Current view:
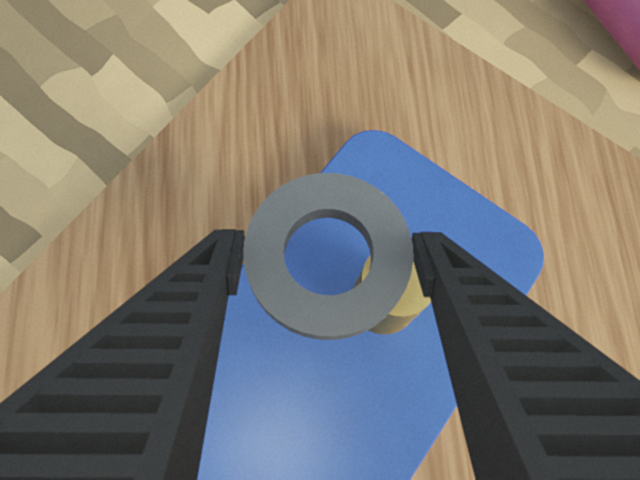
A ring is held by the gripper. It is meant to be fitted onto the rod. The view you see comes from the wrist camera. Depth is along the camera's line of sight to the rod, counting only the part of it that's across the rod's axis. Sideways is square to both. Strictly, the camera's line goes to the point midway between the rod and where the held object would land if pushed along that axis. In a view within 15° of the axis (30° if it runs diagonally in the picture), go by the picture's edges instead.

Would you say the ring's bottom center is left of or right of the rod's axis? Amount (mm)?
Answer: left, 18.4 mm
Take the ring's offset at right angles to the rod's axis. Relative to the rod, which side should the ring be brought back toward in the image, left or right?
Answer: Right
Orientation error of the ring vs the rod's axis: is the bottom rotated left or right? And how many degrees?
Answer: right, 2°
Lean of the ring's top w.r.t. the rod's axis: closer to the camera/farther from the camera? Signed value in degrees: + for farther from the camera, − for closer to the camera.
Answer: -3
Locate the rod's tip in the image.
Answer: [399, 279]
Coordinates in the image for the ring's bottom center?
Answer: [327, 258]
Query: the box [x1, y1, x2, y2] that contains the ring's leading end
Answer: [246, 183, 408, 340]
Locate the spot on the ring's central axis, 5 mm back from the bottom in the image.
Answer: [328, 253]
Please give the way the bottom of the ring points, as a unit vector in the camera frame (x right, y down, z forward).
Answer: [-0.03, 0.30, 0.95]
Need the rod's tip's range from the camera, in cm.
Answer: 15.4 cm
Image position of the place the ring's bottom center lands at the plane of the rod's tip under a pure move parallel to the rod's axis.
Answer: [326, 262]
